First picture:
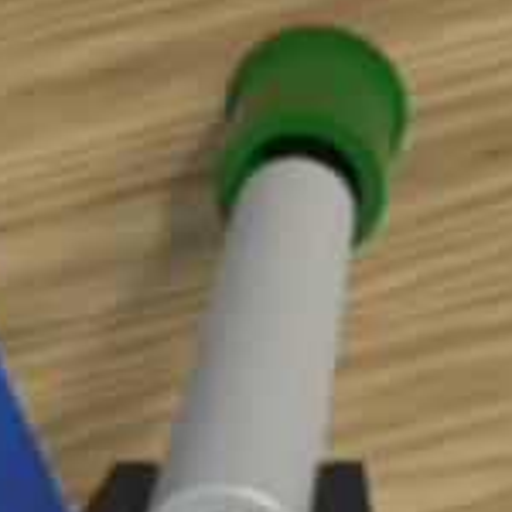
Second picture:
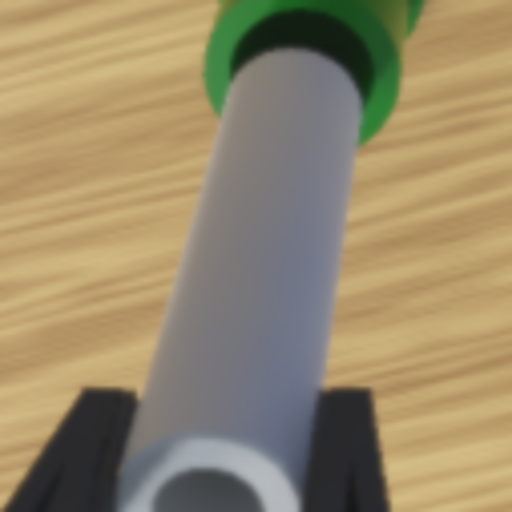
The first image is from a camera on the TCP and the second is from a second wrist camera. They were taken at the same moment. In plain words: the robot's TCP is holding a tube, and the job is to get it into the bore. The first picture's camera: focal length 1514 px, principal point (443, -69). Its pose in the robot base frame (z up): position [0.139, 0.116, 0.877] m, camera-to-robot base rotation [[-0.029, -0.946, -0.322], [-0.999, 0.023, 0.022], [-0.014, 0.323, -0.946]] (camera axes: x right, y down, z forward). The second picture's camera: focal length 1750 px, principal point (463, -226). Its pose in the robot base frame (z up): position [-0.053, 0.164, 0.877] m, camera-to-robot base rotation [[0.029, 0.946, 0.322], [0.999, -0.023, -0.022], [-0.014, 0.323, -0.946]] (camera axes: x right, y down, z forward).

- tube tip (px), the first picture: (295, 211)
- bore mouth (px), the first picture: (299, 189)
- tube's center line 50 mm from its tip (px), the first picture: (240, 471)
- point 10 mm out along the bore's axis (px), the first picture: (290, 228)
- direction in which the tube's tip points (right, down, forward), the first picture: [0.01, -0.32, 0.95]
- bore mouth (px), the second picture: (302, 74)
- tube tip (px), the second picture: (293, 109)
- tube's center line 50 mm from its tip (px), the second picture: (229, 412)
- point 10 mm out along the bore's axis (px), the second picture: (292, 119)
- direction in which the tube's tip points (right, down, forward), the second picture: [0.01, -0.32, 0.95]
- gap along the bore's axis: 6.8 mm
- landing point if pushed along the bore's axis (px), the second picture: (300, 79)
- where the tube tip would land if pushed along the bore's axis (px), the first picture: (300, 185)
